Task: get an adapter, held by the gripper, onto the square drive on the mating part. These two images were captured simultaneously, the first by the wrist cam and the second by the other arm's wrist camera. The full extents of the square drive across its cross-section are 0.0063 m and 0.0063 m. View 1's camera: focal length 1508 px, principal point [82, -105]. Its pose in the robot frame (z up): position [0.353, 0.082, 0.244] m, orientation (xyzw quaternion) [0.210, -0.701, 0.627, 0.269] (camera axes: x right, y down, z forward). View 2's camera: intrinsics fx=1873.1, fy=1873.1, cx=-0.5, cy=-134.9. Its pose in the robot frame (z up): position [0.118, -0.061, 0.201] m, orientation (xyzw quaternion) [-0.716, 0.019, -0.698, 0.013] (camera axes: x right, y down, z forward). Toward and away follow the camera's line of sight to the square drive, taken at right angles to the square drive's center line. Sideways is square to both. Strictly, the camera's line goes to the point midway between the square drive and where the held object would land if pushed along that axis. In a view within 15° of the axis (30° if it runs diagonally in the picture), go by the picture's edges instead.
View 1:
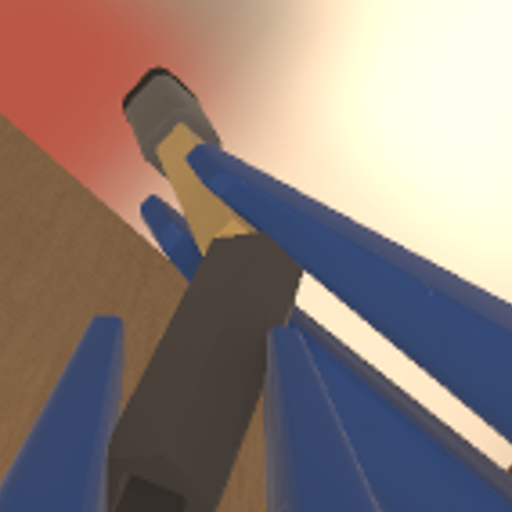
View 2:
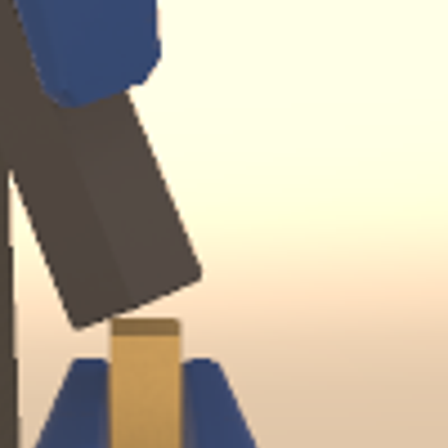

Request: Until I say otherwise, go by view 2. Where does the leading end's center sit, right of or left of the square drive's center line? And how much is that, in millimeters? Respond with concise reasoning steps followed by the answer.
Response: Leading end at [140, 303], square drive at [145, 327]
Gap along the axis ≈ 2.9 mm
Pushed straight on, it lands at [140, 335]
Its miss has a component of 5.2 px left
Scale that way ≈ 11.27 px/mm
Offset = 5.2 / 11.27 = 0.5 mm
=> 0.5 mm left
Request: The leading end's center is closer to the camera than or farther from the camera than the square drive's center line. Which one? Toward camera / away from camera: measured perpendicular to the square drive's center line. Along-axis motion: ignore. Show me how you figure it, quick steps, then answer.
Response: View 2: leading end at [140, 303], square drive at [145, 327]
View 1: leading end at [252, 276], square drive at [234, 251]
Let g be the gap along the axis, d the offset away from view 2's camera, and s the offset to the right in view 2
s ≈ -0.5 mm
In view 2 it looks 2.1 mm out along the axis: 0.97 g + 0.25 d = 2.1
In view 1 it looks 3.7 mm out along the axis: 0.36 g - 0.87 d - 0.33 s = 3.7
Solving: g = 2.9 mm, d = -2.9 mm
=> Closer
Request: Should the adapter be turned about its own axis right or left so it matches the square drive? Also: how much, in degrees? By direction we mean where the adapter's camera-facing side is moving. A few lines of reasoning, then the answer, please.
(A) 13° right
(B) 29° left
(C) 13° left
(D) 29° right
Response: Across its leading end, its midline runs from [77, 330] to [200, 276]
Matched to the square drive, that would run from [71, 331] to [208, 275]
So it's rolled about 29° right
=> B
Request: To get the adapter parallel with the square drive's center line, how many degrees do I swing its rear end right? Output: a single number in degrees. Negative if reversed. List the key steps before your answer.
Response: Leading end at [140, 303]
10 mm back along its center line: [96, 196]
If it were straight, that would be at [139, 189]
The difference has a component of 43.0 px left
At about 11.3 px/mm, that's 43.0 / 11.3 = 3.8 mm
Its rear end leans asin(3.8 / 10) = 22° that way, so its leading end points right
=> 22
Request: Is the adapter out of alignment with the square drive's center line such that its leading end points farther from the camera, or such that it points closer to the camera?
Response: Closer
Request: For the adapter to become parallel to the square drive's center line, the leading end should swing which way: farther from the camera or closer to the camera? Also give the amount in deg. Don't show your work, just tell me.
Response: 11° farther
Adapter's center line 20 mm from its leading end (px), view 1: [214, 360]
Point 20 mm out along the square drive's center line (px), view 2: [144, 104]
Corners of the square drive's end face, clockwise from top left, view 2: [110, 318], [180, 319], [181, 337], [109, 336]
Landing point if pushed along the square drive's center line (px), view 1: [248, 268]
